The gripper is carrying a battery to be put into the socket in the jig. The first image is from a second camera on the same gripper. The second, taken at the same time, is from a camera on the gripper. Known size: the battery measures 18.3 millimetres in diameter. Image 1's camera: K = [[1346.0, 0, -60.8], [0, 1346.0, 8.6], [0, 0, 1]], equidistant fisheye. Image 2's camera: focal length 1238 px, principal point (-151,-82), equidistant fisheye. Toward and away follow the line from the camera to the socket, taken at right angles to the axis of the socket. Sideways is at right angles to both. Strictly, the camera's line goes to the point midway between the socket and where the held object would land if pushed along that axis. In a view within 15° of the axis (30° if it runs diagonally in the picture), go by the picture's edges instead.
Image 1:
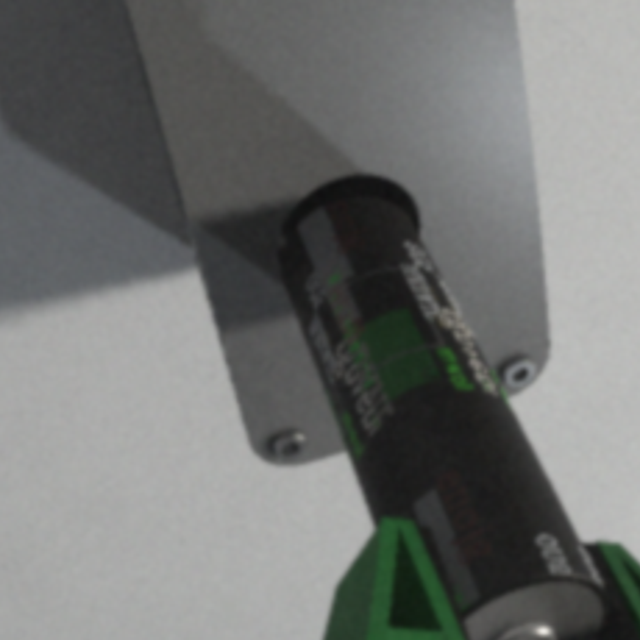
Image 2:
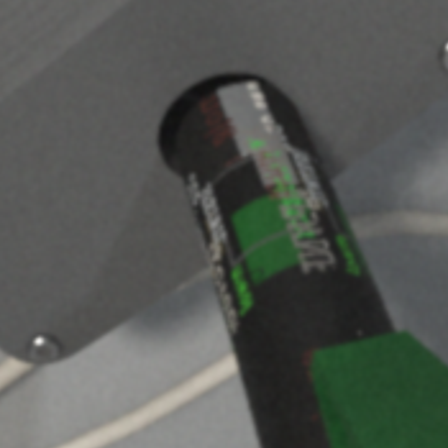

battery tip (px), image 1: (348,255)
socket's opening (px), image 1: (349,238)
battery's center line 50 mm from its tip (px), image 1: (473,531)
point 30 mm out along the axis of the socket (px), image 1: (419,385)
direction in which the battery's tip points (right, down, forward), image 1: [-0.01, -0.40, 0.92]
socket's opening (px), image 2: (225,130)
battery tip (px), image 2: (238,136)
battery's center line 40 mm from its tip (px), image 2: (312,339)
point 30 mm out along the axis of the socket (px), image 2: (277,273)
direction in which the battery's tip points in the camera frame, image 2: [0.03, -0.44, 0.90]
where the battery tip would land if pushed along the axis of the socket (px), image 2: (235,129)
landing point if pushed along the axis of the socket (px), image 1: (345,248)
